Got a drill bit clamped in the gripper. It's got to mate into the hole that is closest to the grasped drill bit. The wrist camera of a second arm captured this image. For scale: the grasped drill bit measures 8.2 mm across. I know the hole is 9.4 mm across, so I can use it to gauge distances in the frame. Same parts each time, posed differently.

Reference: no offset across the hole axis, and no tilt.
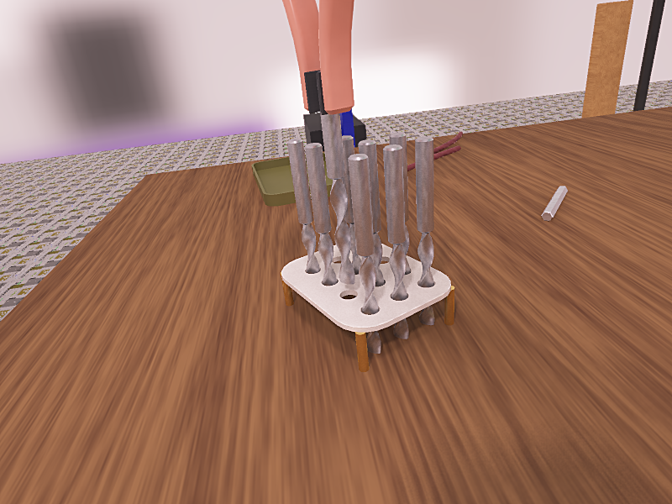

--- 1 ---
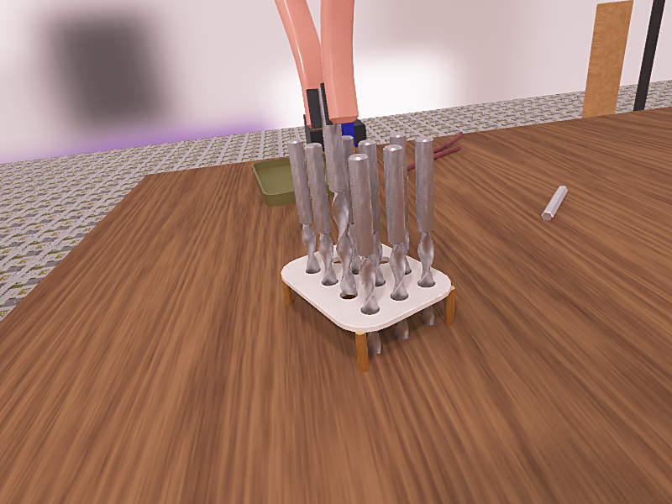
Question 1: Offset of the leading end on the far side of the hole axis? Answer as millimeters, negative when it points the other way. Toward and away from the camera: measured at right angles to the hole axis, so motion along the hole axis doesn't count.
0.3
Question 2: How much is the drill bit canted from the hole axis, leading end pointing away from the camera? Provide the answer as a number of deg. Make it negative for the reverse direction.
0
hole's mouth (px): (348, 294)
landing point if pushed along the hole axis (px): (349, 294)
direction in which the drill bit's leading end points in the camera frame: [0.10, 0.90, 0.43]
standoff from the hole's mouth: 1.2 mm

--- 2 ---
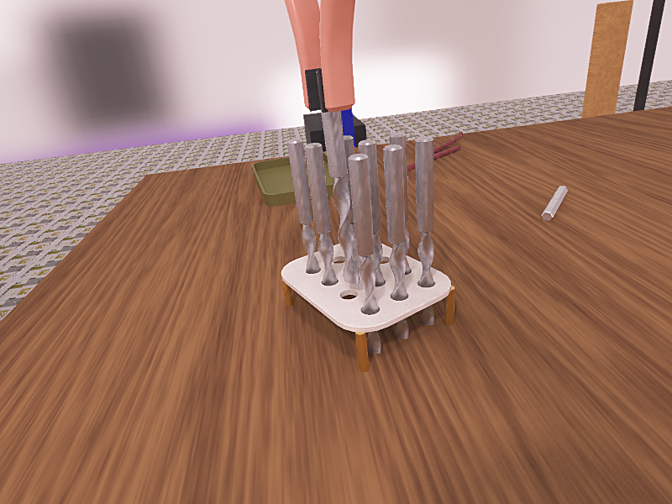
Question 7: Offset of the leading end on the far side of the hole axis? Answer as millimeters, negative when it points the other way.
-1.5
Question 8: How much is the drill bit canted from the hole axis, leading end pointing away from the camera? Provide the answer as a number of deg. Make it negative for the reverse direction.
-1
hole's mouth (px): (348, 294)
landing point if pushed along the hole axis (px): (353, 295)
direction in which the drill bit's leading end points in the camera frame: [0.12, 0.90, 0.42]
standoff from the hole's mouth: 8.3 mm

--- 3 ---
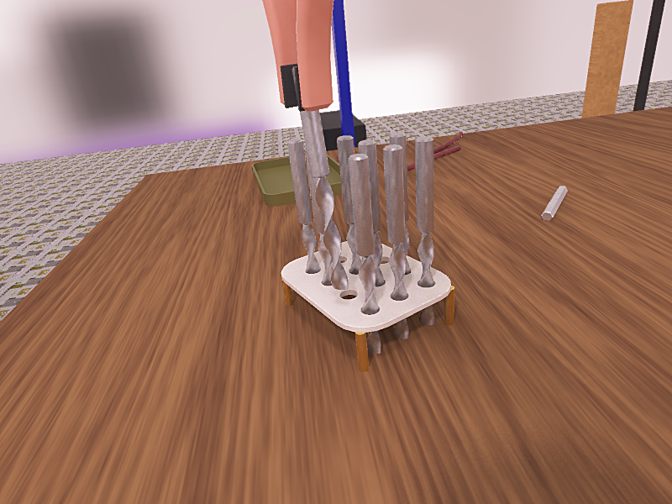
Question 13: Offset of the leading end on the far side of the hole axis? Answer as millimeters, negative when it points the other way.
-11.3
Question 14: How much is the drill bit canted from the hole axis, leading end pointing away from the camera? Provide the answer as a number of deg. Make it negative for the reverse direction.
-4
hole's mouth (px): (348, 294)
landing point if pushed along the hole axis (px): (342, 307)
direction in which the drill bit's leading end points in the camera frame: [0.16, 0.92, 0.36]
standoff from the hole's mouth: 11.1 mm

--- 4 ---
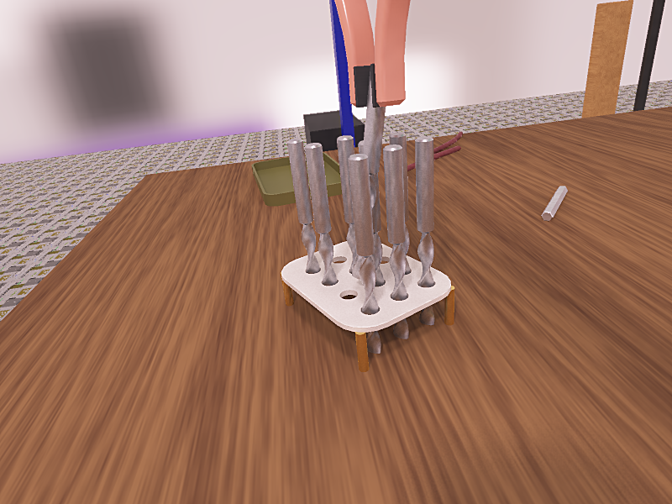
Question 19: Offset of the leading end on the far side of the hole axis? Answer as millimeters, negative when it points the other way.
1.9
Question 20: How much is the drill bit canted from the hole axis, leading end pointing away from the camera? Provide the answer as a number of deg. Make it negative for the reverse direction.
1
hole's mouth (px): (348, 294)
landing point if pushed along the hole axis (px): (360, 291)
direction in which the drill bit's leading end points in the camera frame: [-0.06, 0.90, 0.44]
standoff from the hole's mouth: 8.5 mm

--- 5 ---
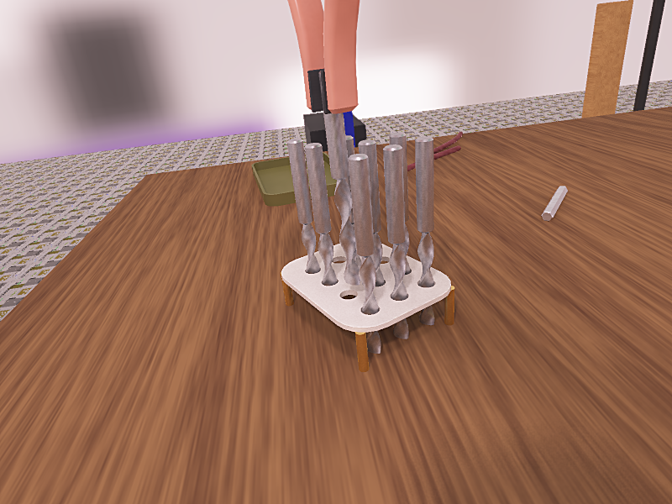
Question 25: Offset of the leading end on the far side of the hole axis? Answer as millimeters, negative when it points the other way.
-2.3
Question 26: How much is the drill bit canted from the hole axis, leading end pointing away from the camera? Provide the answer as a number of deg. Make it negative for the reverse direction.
1
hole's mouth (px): (348, 294)
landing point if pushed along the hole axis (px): (354, 296)
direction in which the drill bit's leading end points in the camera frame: [0.12, 0.89, 0.44]
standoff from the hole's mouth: 8.0 mm

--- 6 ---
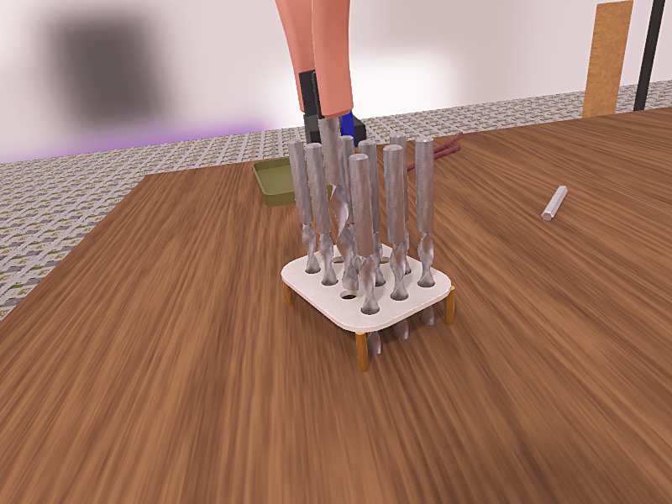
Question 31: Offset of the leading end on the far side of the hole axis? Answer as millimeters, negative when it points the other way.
-8.8
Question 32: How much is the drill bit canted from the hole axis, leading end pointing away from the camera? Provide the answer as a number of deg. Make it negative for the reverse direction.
3
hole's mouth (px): (348, 294)
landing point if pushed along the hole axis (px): (352, 303)
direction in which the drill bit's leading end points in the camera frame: [0.13, 0.87, 0.48]
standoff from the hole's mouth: 8.7 mm

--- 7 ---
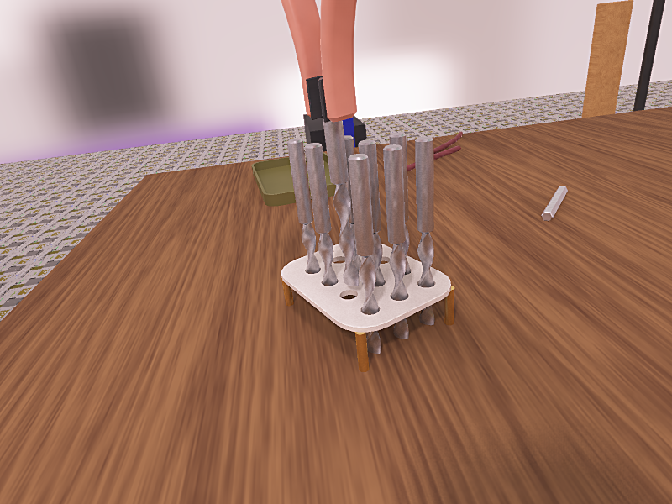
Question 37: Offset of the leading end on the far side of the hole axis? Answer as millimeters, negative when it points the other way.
1.5
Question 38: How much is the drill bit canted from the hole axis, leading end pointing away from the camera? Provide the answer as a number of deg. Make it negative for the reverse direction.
3
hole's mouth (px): (348, 294)
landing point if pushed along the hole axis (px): (352, 292)
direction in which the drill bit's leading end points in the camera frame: [0.11, 0.87, 0.47]
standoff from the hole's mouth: 5.3 mm
